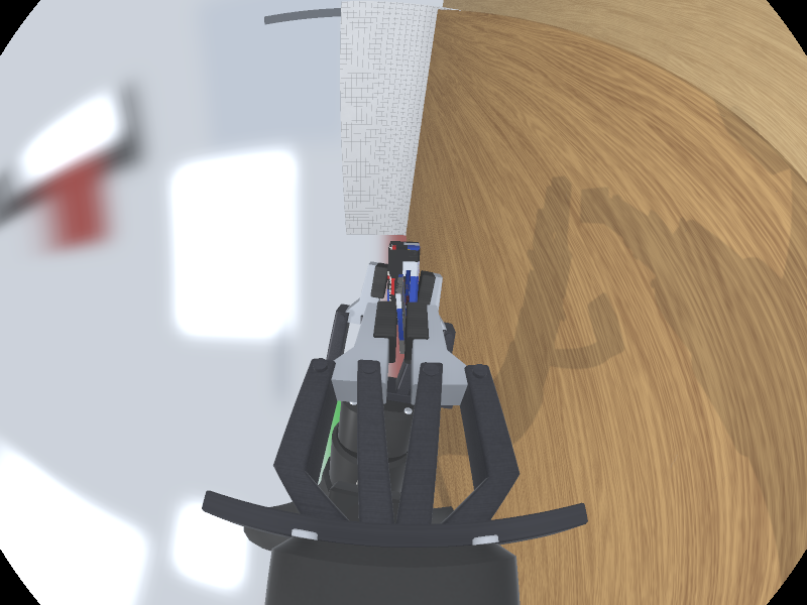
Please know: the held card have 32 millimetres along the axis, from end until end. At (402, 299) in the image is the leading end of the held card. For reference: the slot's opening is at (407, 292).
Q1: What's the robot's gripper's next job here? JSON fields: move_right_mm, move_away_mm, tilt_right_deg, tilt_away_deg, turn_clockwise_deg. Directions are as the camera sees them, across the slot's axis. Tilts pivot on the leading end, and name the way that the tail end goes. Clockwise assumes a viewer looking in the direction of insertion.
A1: {"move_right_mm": 2.2, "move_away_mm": 3.1, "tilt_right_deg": 1, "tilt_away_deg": 3, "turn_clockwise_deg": 6}
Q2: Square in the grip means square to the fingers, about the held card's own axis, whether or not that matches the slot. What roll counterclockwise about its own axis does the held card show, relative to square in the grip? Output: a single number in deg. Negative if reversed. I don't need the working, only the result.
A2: 6
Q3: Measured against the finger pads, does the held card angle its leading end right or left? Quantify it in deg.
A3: 1 deg right
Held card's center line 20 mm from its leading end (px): (401, 313)
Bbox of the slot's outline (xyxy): [404, 270, 410, 313]
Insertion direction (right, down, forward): [0.01, -0.34, 0.94]
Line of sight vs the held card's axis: 17 deg
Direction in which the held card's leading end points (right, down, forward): [0.02, -0.30, 0.95]
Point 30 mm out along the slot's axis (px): (407, 313)
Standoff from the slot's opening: 19.6 mm
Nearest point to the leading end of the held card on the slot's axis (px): (407, 305)
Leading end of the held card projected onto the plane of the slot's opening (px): (403, 287)
